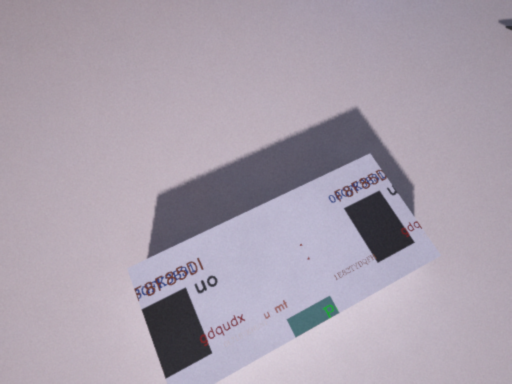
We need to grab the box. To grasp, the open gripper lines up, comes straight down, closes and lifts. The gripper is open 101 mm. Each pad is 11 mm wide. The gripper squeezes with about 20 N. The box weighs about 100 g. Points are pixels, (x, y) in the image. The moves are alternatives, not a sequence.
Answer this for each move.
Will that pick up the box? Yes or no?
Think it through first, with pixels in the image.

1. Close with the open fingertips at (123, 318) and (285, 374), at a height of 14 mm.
Way in: clear.
The fingers overlap it by 17 mm from their tips.
They meet a corner or a slope.
That's too steep for friction to hold.
Answer: No

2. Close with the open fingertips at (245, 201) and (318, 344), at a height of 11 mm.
Way in: clear.
The fingers overlap it by 20 mm from their tips.
Width at the pads: 75 mm
Once gripped, the pads press on it head-on.
Weight: about 100 g
Center of mass: (283, 265), 3 mm horizontally from the middle of where it's gripped
The pads can hold that.
Answer: Yes

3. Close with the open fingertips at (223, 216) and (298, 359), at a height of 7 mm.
Way in: clear.
The fingers overlap it by 24 mm from their tips.
Width at the pads: 75 mm
Once gripped, the pads press on it head-on.
Weight: about 100 g
Center of mass: (283, 265), 19 mm horizontally from the middle of where it's gripped
The pads can hold that.
Answer: Yes

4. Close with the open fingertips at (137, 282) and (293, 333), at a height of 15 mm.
Way in: a finger hits the box at (301, 327).
Answer: No

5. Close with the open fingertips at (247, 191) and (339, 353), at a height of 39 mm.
Way in: clear.
Between the pads: nothing. They close 8 mm short of it.
Answer: No

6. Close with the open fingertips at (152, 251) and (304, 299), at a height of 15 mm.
Way in: a finger hits the box at (312, 290).
Answer: No
